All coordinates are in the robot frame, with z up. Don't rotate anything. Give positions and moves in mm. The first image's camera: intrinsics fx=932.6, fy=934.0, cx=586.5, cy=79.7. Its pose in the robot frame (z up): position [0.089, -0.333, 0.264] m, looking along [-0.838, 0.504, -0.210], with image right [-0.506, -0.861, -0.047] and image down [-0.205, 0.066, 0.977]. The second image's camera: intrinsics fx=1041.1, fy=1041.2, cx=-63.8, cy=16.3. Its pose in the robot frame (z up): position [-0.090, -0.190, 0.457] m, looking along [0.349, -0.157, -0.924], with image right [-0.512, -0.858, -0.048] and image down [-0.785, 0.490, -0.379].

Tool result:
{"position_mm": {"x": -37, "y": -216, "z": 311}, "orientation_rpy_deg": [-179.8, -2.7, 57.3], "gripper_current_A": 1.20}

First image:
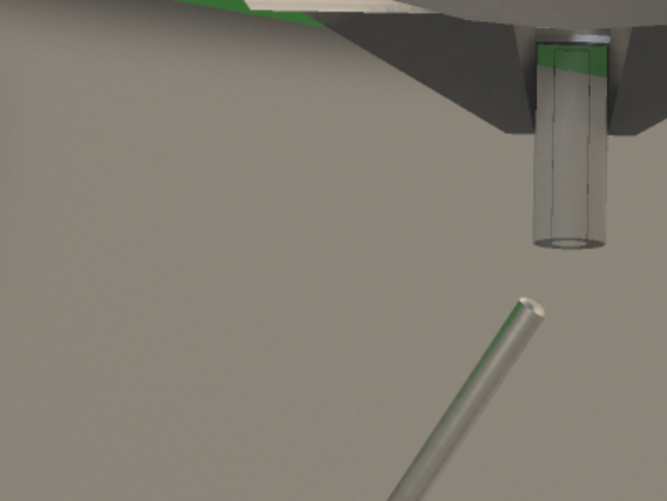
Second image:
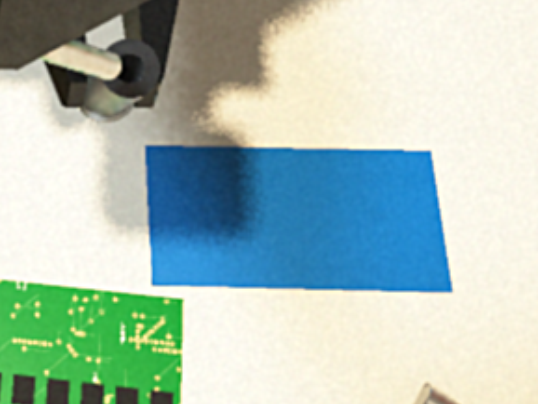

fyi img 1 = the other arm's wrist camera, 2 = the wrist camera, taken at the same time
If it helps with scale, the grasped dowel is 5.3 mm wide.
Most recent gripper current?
1.20 A
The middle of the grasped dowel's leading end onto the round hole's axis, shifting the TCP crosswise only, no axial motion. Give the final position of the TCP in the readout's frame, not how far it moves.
{"x": -39, "y": -221, "z": 311}
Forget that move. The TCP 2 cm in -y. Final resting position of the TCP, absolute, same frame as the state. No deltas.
{"x": -37, "y": -236, "z": 311}
